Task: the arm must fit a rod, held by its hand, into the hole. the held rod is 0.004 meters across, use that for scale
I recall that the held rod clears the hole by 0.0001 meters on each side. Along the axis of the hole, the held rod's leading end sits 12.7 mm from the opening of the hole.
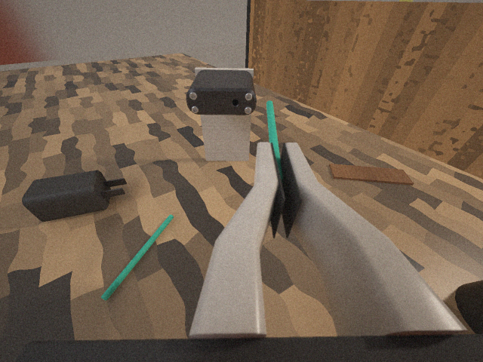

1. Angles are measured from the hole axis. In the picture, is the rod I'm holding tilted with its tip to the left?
No
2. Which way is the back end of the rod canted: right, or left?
It's canted left.
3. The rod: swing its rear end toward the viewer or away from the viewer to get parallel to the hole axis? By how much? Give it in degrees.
Toward, 4 degrees
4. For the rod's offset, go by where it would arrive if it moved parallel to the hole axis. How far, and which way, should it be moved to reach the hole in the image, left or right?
21.2 mm left
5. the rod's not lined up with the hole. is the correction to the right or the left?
to the left
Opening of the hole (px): [235, 102]
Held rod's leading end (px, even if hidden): [269, 103]
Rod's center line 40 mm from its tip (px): [273, 142]
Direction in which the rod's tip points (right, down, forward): [0.05, -0.73, 0.68]
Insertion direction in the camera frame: [-0.02, -0.67, 0.74]
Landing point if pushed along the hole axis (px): [267, 95]
